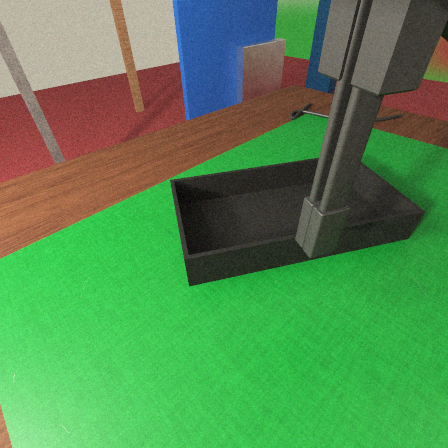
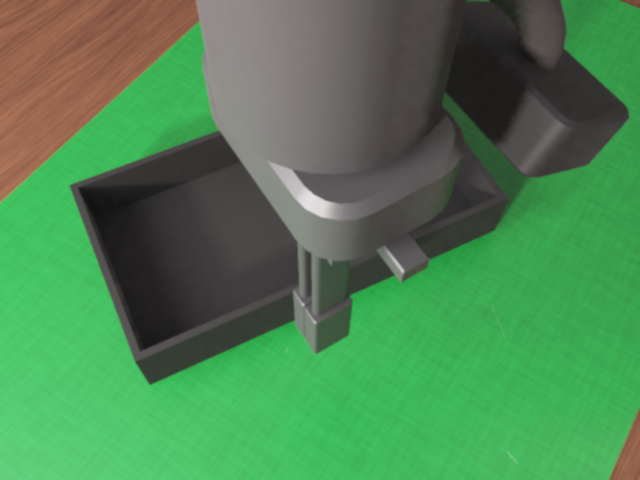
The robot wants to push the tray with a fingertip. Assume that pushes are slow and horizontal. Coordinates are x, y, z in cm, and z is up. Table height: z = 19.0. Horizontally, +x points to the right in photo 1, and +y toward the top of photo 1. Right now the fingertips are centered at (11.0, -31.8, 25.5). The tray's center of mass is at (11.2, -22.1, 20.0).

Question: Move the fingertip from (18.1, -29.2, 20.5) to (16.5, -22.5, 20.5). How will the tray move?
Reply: It slides, and turns counterclockwise by about 20° (seen from above).
